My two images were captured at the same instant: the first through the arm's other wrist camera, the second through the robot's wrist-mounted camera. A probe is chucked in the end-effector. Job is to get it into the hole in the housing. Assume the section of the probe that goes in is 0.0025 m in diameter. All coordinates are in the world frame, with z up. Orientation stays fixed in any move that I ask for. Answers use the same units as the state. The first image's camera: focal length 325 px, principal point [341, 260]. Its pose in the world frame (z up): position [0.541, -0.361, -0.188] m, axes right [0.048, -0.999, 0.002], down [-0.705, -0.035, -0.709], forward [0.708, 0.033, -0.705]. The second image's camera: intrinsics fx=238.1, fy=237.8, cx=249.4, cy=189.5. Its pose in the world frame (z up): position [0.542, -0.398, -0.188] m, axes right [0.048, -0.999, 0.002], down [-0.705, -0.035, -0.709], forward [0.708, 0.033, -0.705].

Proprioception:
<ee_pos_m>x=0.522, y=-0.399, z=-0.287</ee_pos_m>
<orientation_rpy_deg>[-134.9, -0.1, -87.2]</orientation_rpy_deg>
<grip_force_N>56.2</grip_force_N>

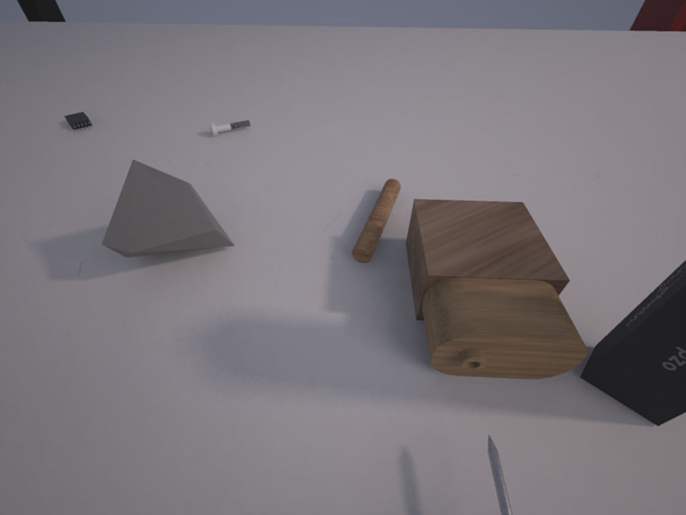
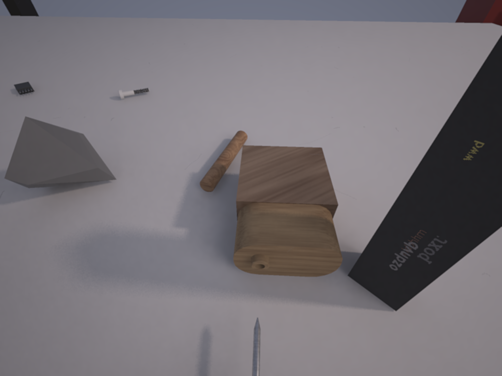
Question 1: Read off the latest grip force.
56.2 N
